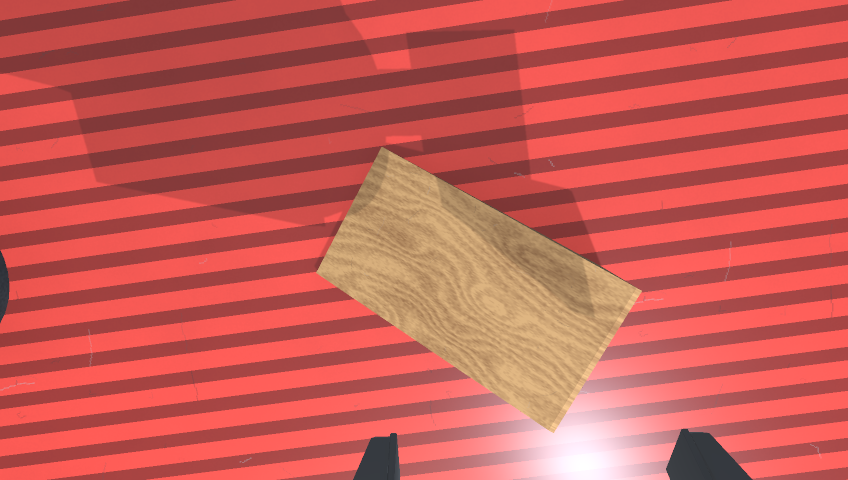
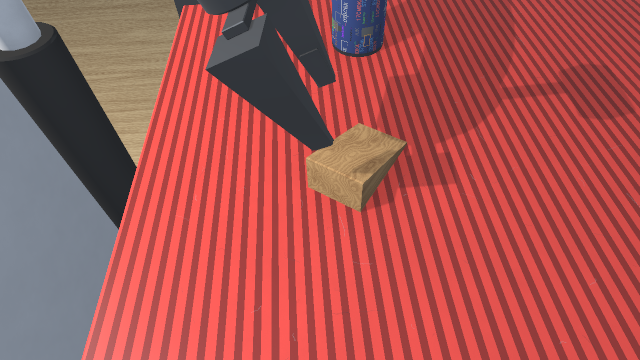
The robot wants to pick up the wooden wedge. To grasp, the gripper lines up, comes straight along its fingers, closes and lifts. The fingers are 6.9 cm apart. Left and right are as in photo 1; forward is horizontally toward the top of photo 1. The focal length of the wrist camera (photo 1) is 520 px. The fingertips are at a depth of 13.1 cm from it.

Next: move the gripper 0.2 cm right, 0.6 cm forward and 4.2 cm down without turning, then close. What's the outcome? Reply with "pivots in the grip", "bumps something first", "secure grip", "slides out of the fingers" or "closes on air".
slides out of the fingers

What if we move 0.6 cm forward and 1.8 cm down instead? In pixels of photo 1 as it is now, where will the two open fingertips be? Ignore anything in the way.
(403, 397) and (645, 393)

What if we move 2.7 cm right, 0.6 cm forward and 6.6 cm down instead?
(480, 341) and (665, 338)

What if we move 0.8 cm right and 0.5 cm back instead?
(428, 470) and (701, 466)
